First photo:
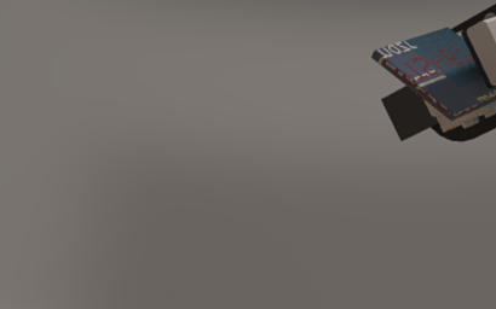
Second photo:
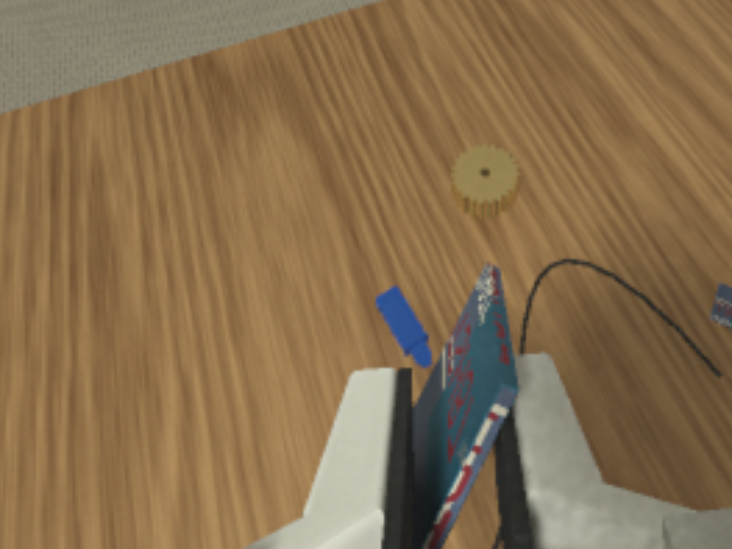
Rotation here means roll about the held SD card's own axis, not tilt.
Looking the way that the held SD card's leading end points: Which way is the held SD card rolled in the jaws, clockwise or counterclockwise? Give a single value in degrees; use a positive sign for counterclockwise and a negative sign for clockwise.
-30
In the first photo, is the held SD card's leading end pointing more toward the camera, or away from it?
toward
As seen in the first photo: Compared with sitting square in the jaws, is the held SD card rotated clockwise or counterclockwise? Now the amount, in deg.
counterclockwise, 30°
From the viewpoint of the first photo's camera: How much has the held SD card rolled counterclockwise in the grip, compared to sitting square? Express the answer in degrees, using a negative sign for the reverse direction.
30
